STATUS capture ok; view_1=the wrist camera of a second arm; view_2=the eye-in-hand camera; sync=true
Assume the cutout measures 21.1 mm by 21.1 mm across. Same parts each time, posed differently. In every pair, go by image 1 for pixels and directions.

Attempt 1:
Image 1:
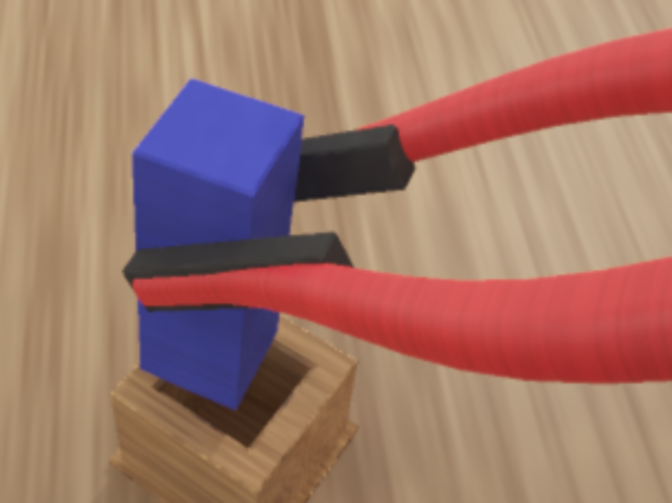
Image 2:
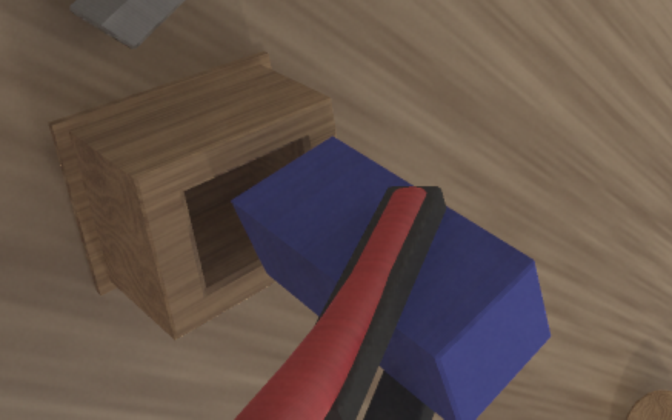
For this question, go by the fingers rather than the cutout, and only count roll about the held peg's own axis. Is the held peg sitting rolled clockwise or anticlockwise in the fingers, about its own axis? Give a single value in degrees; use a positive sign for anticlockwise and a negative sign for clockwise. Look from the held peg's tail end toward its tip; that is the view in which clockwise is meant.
0
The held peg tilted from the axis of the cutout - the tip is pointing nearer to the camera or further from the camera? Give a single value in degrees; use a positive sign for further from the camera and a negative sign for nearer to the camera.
-3
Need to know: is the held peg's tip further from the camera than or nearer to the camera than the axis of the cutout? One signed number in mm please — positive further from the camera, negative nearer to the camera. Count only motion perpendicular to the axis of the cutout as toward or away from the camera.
3.4
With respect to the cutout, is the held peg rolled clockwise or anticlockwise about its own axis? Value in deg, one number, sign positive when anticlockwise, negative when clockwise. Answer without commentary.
11
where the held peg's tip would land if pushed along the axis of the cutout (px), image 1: (210, 361)
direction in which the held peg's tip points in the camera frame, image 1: [-0.02, 0.69, 0.72]

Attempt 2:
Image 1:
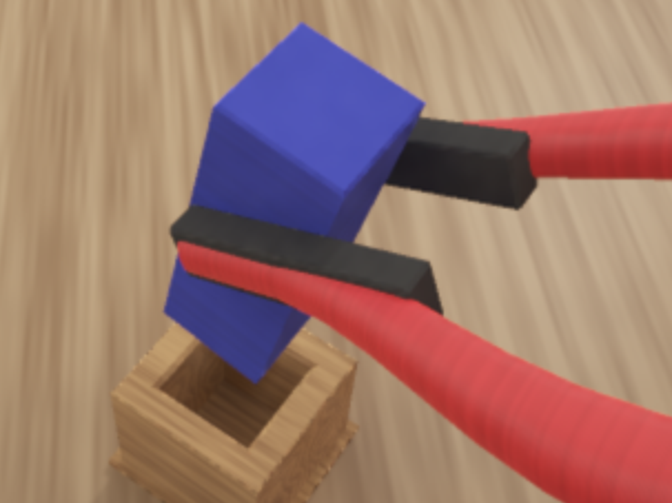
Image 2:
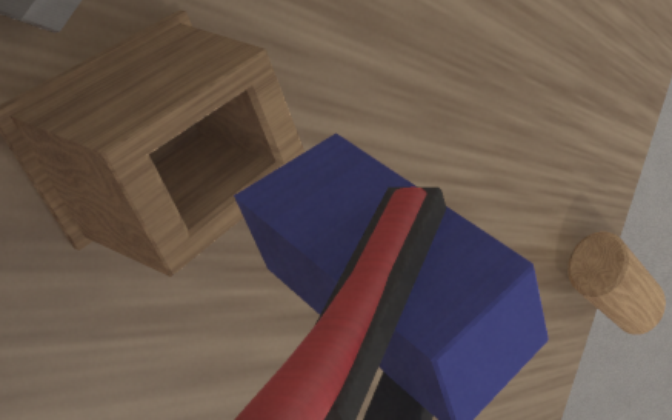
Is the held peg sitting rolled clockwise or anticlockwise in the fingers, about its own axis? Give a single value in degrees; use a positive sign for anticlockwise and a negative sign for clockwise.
0
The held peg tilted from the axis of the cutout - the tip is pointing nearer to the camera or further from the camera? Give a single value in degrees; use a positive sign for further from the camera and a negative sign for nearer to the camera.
7
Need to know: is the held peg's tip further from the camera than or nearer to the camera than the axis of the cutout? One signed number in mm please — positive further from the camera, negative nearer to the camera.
-2.1
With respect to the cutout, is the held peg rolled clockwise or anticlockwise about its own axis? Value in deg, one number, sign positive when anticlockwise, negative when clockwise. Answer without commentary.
0
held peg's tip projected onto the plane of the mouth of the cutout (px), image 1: (241, 385)
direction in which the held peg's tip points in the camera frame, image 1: [-0.14, 0.54, 0.83]
